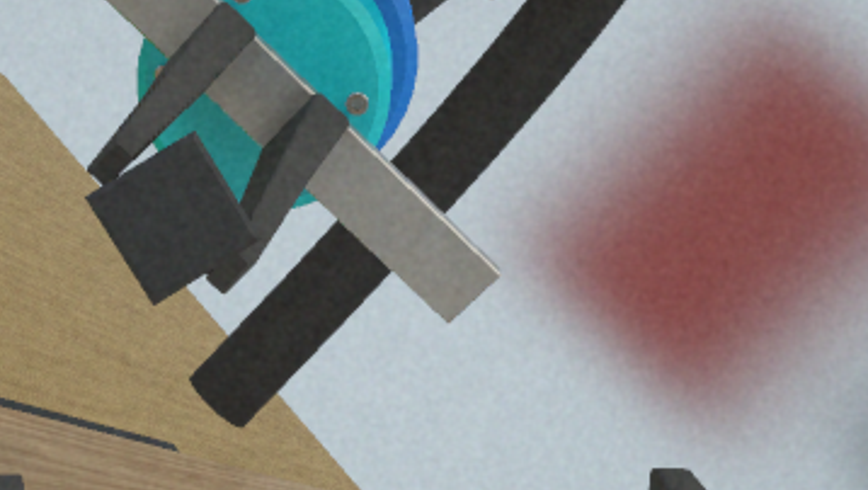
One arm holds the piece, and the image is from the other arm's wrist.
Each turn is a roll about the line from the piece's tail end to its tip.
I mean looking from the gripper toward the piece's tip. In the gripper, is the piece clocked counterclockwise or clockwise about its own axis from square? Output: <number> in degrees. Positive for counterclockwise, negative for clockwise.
16
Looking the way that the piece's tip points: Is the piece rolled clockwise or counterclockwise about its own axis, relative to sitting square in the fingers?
Counterclockwise
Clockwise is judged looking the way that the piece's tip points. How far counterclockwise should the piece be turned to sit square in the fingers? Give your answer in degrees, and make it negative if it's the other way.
-16
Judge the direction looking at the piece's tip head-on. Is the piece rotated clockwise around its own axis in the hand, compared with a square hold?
Yes
